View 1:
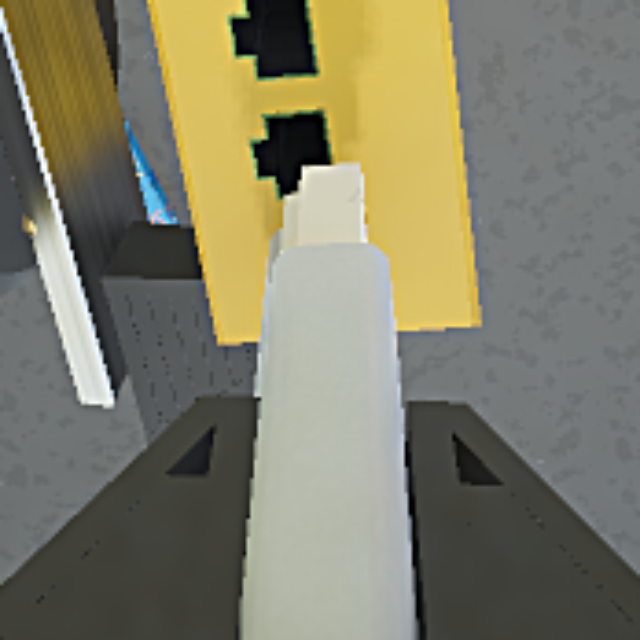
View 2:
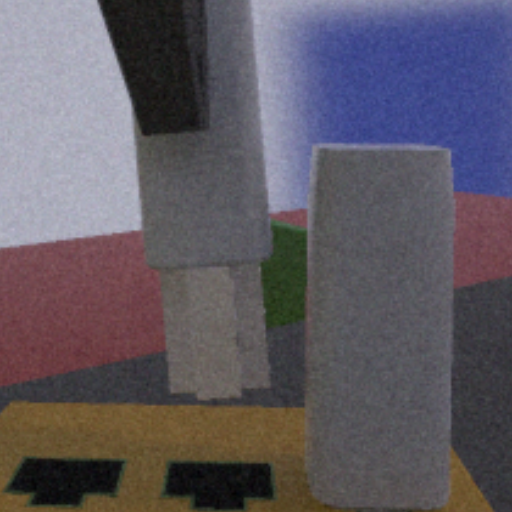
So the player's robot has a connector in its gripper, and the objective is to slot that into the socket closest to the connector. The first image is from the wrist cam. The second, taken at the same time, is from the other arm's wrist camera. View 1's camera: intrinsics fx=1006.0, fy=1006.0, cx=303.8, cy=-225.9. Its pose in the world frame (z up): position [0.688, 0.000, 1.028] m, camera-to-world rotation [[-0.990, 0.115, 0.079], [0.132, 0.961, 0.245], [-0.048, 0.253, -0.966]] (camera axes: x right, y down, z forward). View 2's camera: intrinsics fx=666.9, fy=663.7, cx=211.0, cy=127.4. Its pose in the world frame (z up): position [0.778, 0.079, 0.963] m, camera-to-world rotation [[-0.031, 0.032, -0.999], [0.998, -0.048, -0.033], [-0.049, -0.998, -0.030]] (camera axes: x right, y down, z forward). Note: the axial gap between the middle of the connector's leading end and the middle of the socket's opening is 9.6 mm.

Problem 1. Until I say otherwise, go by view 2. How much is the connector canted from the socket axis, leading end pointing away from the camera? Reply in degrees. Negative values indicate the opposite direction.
-1

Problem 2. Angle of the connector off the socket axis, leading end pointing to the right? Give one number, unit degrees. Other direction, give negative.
5

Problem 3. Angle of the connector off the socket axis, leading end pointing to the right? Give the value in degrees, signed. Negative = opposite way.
5

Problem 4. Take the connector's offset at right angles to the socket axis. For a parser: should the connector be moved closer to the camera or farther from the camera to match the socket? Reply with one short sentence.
It should be moved closer to the camera.

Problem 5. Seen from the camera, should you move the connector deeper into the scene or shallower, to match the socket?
Shallower
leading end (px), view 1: [335, 209]
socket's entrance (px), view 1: [300, 155]
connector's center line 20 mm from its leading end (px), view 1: [335, 344]
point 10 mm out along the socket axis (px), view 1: [296, 214]
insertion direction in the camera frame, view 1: [0.04, -0.31, 0.95]
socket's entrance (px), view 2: [219, 479]
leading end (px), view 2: [221, 380]
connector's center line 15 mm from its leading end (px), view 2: [210, 257]
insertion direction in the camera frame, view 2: [-0.01, 1.00, 0.03]
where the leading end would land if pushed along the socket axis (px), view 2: [220, 458]
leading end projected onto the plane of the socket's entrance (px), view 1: [336, 153]
